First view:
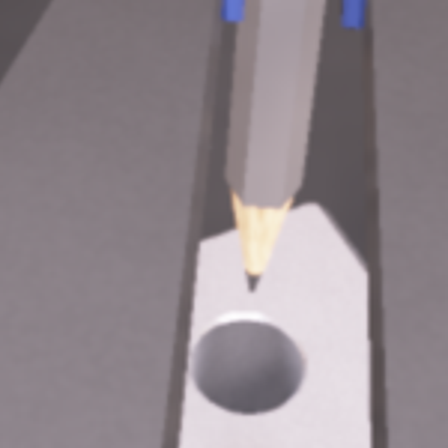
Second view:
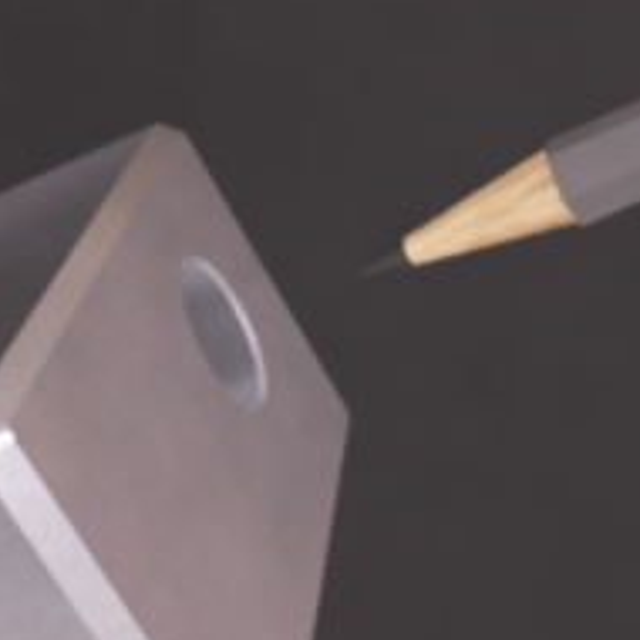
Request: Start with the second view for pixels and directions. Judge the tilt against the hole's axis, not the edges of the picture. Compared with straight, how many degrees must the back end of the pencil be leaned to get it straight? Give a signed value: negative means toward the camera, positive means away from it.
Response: +7°

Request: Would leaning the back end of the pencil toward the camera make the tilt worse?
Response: Yes
